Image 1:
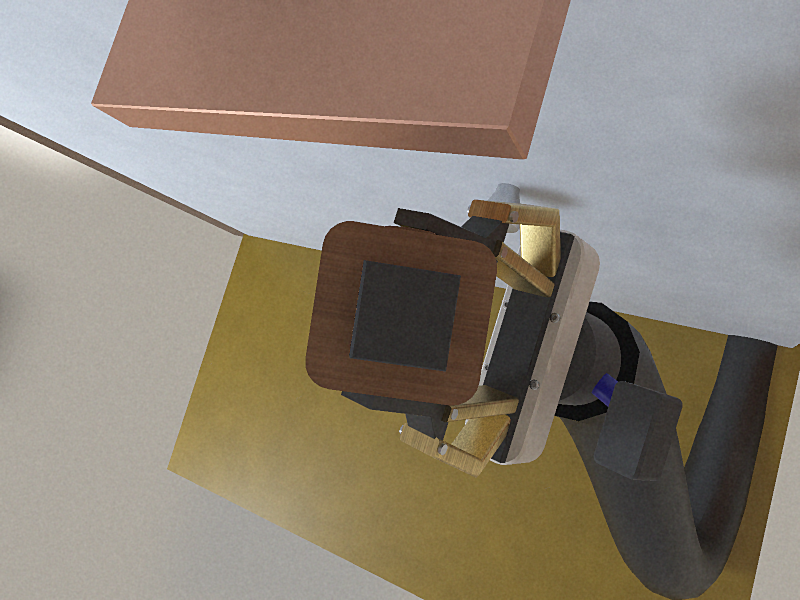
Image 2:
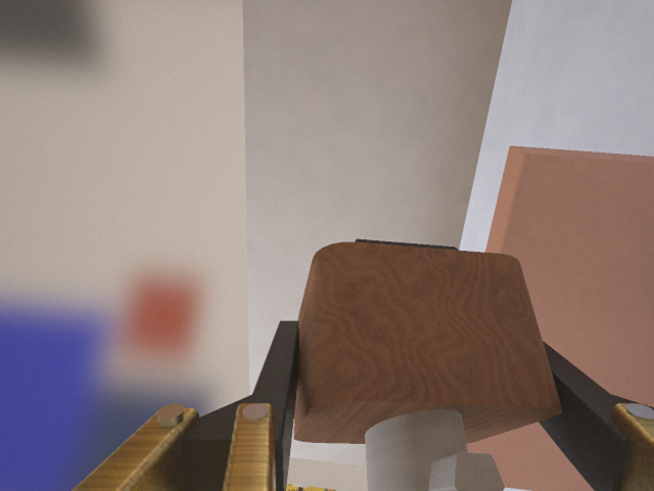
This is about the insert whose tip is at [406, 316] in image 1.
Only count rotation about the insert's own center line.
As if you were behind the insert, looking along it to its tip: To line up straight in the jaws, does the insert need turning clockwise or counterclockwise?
counterclockwise
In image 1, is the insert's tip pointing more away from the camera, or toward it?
toward
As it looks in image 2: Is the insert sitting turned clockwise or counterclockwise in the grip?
clockwise
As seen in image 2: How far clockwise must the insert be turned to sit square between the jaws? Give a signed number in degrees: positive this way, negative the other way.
-8
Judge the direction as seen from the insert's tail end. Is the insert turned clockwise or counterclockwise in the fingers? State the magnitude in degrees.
clockwise, 8°
